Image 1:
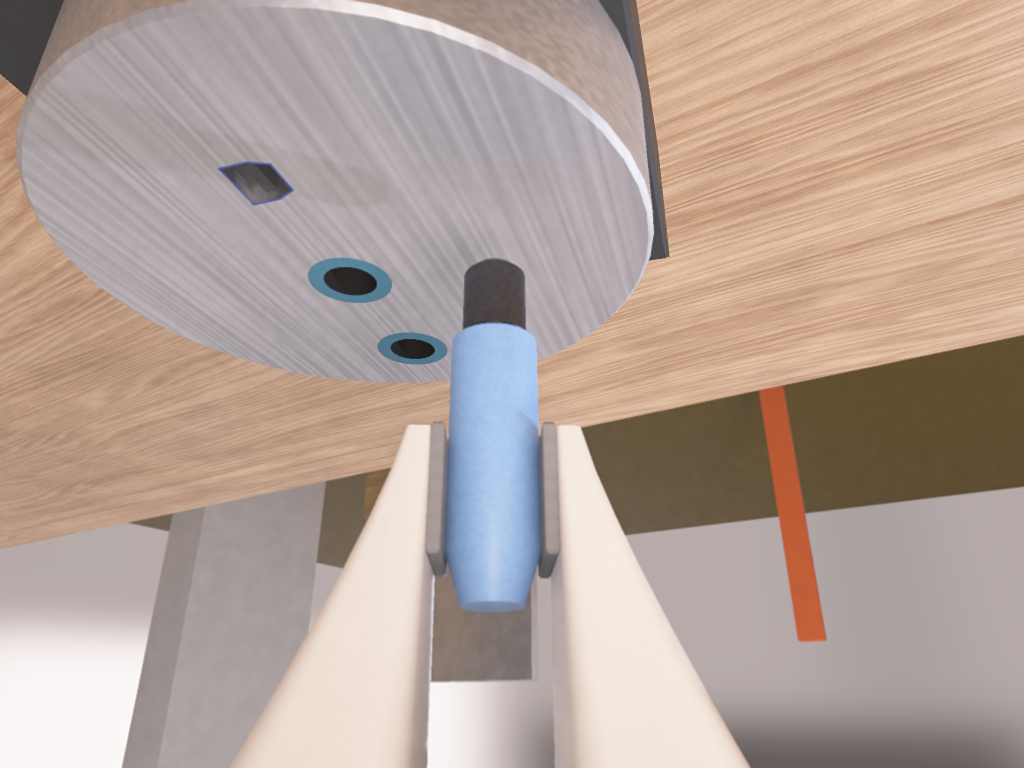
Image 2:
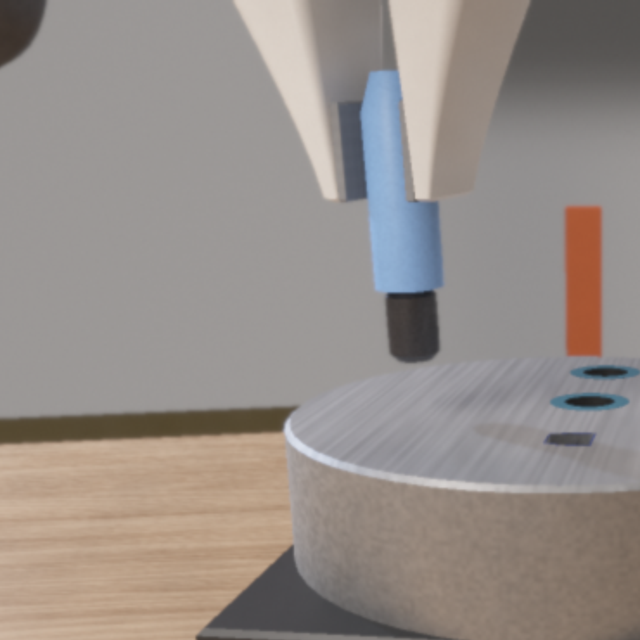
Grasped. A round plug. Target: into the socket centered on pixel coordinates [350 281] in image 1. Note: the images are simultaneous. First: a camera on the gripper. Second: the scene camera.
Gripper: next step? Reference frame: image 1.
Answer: Swing the round plug's tail end 2.4° farther from the camera, pivoting on its leading end. Move the round plug 25.1 mm left and 23.2 mm farther from the camera. Then slide it straight in.
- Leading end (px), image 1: (494, 270)
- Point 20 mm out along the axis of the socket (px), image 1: (339, 375)
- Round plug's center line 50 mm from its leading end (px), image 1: (492, 584)
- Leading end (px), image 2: (415, 359)
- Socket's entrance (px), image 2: (589, 401)
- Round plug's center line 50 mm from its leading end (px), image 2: (394, 87)
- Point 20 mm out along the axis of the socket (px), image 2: (589, 301)
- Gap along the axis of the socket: 10.1 mm
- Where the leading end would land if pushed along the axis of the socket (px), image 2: (417, 409)
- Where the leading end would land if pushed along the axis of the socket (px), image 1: (495, 220)
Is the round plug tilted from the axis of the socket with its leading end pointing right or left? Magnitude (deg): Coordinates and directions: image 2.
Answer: Right, 1.5°
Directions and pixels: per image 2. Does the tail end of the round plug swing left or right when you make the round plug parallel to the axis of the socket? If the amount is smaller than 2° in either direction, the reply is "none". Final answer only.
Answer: none
